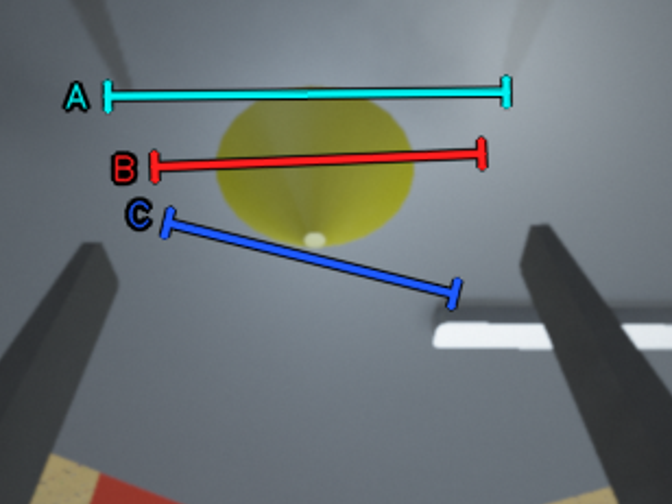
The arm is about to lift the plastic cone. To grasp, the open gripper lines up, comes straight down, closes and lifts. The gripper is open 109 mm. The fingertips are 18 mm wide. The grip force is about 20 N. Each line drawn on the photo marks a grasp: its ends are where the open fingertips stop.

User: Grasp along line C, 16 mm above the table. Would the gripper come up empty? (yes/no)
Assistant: yes
